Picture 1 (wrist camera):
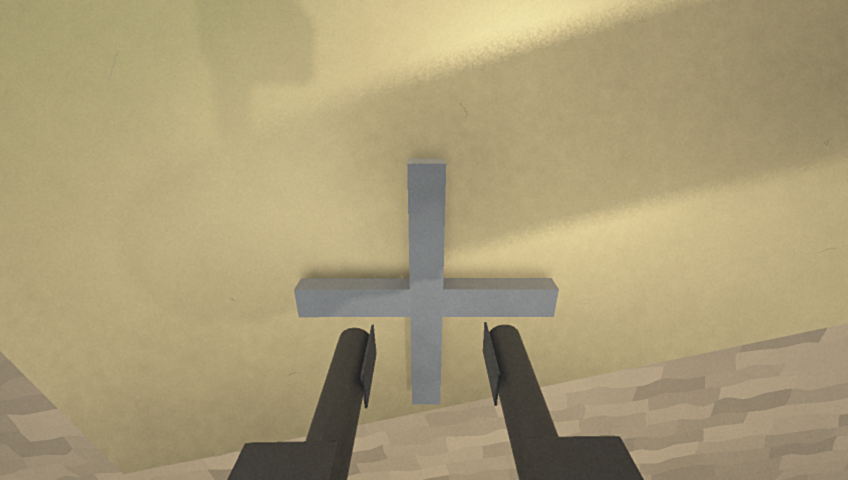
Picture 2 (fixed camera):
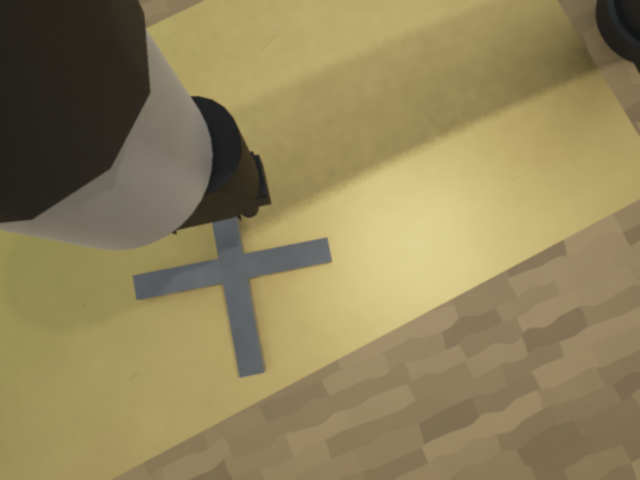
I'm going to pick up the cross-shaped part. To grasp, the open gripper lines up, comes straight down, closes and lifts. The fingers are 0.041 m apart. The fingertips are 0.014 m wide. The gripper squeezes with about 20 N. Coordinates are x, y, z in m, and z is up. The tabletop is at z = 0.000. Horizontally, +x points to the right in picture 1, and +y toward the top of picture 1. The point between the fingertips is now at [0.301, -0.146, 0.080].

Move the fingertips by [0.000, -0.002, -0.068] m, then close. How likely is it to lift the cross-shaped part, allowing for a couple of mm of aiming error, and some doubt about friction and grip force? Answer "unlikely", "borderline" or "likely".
borderline

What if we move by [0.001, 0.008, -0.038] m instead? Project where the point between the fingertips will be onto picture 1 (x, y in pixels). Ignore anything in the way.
[429, 269]

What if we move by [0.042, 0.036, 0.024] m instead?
[583, 290]

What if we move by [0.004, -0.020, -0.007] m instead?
[438, 364]

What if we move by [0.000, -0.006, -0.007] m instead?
[428, 337]

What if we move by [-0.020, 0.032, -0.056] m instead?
[387, 208]

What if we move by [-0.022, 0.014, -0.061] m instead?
[384, 239]

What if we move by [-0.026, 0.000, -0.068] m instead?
[381, 256]

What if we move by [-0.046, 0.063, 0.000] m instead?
[279, 174]
